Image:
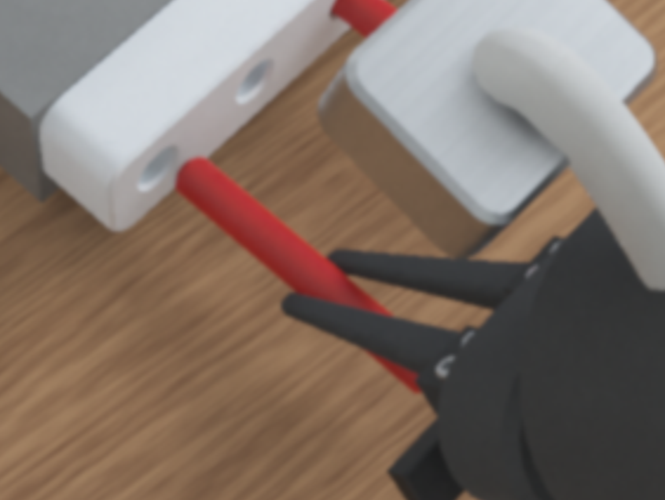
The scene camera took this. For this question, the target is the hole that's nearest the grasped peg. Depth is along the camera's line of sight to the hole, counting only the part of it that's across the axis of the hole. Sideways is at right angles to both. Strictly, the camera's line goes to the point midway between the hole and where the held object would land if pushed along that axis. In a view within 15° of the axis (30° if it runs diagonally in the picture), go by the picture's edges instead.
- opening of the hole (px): (158, 168)
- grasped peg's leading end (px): (185, 170)
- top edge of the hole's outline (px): (173, 149)
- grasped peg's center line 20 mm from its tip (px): (245, 220)
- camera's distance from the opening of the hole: 54.8 cm
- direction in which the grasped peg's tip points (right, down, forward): [-0.72, -0.54, 0.43]
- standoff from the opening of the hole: 3.2 mm
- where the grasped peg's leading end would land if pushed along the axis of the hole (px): (176, 161)
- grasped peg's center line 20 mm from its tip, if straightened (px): (245, 220)
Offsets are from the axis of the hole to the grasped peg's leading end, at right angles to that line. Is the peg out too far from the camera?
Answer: Yes
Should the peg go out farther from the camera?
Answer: No
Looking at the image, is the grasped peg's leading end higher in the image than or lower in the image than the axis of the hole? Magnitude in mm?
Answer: higher, 3.9 mm
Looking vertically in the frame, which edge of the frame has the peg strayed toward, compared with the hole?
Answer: The top edge
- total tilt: 0°
